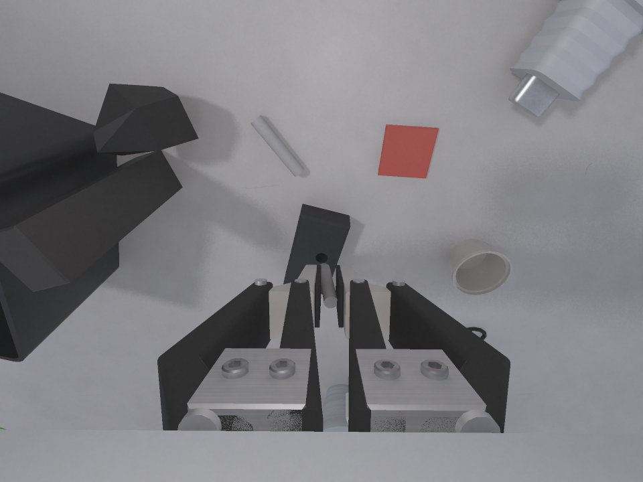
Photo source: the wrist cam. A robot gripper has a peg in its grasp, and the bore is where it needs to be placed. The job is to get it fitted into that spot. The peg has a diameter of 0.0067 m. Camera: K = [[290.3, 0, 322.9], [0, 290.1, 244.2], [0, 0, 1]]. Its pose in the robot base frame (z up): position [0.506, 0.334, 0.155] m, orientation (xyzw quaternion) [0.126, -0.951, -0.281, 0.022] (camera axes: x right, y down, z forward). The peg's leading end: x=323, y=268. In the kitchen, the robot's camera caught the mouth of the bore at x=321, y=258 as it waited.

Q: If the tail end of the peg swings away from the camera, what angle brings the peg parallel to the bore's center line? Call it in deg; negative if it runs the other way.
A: +9

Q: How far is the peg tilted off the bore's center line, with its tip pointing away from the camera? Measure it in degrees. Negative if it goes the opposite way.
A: +9

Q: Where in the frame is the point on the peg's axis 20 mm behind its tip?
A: x=327, y=287

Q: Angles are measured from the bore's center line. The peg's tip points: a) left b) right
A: a

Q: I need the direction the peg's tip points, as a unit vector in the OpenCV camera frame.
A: [-0.10, -0.40, 0.91]

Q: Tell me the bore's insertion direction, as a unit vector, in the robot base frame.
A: [0.00, 0.00, -1.00]

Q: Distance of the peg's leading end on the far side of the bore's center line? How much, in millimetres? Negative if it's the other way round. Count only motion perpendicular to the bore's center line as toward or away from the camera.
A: +1.9

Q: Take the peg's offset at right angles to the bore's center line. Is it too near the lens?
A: No

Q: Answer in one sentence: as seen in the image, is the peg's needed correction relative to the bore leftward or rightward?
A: Its needed correction is leftward.

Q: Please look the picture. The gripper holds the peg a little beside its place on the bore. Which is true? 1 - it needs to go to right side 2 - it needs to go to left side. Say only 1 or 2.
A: 2

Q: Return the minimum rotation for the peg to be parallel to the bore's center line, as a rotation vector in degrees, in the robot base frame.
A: [-10, 5, 0]

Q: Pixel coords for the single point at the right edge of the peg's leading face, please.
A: x=329, y=268

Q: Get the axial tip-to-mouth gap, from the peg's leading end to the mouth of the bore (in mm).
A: 7.4
